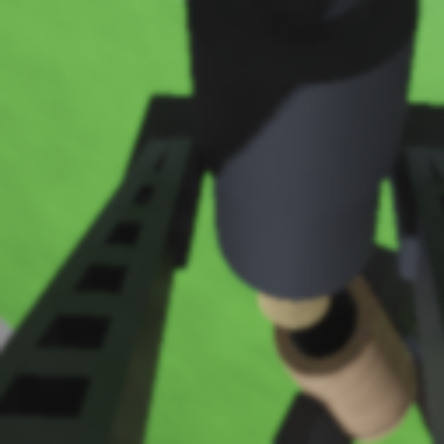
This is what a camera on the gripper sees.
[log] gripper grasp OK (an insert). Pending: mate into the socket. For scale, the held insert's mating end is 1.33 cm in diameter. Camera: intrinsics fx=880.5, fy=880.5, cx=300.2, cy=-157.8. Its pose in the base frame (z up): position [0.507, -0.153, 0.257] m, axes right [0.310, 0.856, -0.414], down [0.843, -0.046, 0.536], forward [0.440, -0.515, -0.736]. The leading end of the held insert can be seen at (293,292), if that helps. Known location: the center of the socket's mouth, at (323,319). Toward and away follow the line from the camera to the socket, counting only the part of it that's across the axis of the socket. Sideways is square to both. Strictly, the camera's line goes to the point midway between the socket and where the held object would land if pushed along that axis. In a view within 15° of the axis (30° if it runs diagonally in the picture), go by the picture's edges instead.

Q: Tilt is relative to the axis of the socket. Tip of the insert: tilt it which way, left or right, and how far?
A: 18° to the right
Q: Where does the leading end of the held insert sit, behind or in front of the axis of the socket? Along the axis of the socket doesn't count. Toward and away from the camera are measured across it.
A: In front
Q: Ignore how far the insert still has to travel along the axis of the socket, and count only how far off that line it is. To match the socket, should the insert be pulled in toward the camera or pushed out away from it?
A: Pushed out
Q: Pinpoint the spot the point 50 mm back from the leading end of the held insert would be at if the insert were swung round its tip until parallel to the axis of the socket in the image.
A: (177,124)
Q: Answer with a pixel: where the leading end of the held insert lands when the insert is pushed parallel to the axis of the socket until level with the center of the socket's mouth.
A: (321,333)
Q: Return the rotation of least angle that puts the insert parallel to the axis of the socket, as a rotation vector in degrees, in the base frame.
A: [2, 8, 20]
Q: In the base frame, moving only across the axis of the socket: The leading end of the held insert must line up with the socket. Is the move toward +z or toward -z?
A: -z
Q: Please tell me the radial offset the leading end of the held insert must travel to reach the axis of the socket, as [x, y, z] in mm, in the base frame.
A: [-0.3, -0.8, -2.5]
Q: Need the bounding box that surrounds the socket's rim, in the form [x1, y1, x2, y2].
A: [290, 284, 356, 356]
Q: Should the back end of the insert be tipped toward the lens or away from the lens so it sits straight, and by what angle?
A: Away from the lens, 13°
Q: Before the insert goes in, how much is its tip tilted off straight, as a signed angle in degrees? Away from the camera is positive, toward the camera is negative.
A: +13°
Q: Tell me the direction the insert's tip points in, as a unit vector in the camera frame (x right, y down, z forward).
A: [-0.02, 0.82, 0.57]
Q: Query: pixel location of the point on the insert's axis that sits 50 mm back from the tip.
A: (299,115)
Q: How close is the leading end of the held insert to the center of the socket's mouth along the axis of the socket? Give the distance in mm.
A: 15.1 mm
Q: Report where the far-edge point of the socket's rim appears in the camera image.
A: (305,293)
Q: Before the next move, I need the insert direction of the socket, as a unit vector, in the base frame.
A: [0.99, 0.00, -0.11]
